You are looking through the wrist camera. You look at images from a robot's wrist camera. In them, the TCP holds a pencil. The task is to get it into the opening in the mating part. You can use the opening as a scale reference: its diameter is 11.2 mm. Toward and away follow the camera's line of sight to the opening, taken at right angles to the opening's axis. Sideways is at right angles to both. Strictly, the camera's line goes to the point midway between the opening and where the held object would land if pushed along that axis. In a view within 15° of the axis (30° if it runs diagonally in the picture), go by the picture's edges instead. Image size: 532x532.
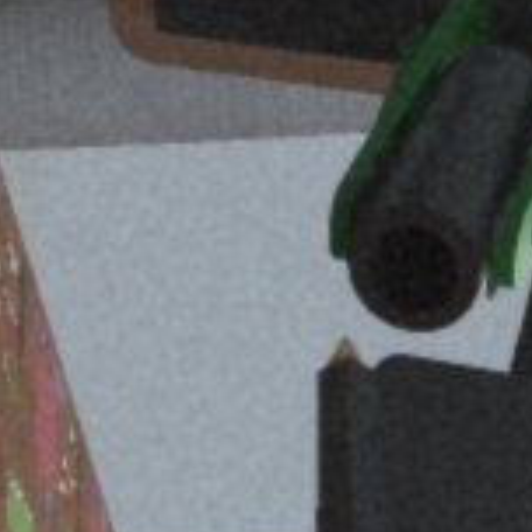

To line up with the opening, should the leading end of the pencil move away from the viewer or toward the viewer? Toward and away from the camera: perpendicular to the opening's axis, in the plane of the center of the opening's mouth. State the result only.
away
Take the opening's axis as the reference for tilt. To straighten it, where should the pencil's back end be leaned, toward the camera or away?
It should be leaned away from the camera.
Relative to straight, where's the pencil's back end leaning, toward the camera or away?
It's leaning toward the camera.
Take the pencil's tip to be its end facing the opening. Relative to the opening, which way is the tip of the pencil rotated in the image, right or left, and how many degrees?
Left, 11 degrees
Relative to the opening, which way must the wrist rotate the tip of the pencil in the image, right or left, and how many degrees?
Right, 11 degrees
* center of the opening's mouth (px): [413, 270]
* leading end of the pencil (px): [345, 339]
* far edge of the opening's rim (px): [395, 307]
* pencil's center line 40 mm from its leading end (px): [350, 519]
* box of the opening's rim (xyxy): [368, 226, 459, 313]
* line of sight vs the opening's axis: 30°
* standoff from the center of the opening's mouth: 22 mm
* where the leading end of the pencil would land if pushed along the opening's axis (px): [392, 247]
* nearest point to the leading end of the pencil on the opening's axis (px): [369, 364]
